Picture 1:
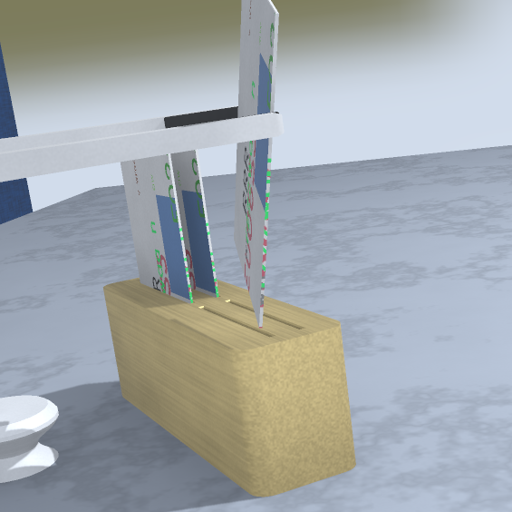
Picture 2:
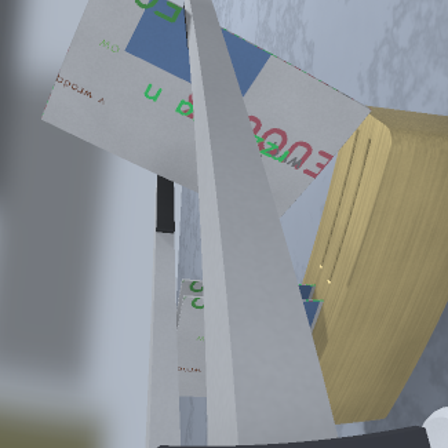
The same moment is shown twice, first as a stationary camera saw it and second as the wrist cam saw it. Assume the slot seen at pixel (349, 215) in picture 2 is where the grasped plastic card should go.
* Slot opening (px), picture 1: (234,320)
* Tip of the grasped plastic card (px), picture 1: (246,280)
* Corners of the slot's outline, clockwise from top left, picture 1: (200,307), (204,306), (272,334), (268,335)
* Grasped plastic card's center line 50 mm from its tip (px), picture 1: (253,120)
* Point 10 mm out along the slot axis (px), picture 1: (229,289)
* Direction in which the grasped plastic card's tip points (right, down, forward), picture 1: [-0.06, 0.84, 0.55]
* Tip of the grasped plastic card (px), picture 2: (319,172)
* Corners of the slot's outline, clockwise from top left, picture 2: (368,142), (369,143), (330,280), (328,278)
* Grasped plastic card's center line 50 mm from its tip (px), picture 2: (179,104)
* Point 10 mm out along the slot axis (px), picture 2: (322,214)
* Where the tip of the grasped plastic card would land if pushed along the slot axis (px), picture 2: (360,175)
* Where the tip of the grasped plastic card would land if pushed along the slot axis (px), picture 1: (253,328)
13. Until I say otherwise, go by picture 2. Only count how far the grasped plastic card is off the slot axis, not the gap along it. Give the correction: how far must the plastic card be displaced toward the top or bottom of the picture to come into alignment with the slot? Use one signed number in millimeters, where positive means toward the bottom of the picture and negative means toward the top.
+13 mm
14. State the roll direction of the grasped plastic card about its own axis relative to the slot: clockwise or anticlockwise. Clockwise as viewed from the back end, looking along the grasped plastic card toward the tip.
Clockwise
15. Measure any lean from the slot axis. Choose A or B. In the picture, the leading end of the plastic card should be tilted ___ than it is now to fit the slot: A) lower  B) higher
B
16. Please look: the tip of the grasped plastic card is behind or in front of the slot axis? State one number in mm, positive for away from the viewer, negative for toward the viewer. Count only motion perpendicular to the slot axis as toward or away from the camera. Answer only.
-6
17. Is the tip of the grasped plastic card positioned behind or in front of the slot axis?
In front
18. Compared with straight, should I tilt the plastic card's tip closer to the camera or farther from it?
Closer to the camera.
